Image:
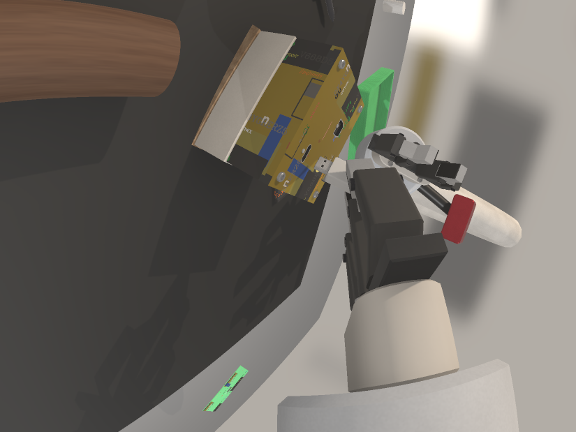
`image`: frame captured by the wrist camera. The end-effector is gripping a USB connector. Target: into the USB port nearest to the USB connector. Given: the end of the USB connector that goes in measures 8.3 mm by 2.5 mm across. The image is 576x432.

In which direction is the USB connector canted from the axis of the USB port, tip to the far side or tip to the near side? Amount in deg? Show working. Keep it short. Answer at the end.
Tip at (316, 162)
10 mm back along its center line: (335, 171)
If it were straight, that would be at (334, 170)
The difference has a component of 2.1 px to the far side
At about 0.68 px/mm, that's 2.1 / 0.68 = 3.1 mm
Its tail end leans asin(3.1 / 10) = 18° that way, so its tip points to the near side
So: 18° to the near side
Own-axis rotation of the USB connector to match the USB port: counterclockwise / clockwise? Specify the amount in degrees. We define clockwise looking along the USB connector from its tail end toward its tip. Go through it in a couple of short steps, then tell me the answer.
Across its tip, its midline runs from (313, 167) to (320, 156)
Matched to the USB port, that would run from (313, 169) to (320, 154)
So it's rolled about 36° clockwise
So: 36° counterclockwise
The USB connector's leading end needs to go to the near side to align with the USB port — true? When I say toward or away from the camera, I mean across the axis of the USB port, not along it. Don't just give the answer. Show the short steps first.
Tip at (316, 162), USB port at (306, 153)
Gap along the axis ≈ 4.3 mm
Pushed straight in, it lands at (309, 158)
Its miss has a component of 5.2 px to the far side
Scale that way ≈ 0.89 px/mm
Offset = 5.2 / 0.89 = 5.8 mm
So: yes
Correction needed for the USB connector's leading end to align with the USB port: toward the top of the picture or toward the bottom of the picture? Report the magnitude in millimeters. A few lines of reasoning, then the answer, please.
Tip at (316, 162), USB port at (306, 153)
Gap along the axis ≈ 4.3 mm
Pushed straight in, it lands at (309, 158)
Its miss has a component of 3.4 px toward the bottom of the picture
Scale that way ≈ 2.11 px/mm
Offset = 3.4 / 2.11 = 1.6 mm
So: 1.6 mm up
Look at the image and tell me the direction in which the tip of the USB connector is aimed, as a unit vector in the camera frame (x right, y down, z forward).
[-0.89, -0.44, 0.14]
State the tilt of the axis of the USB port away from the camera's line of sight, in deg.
64
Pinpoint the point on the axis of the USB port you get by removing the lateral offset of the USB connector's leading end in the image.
(313, 157)
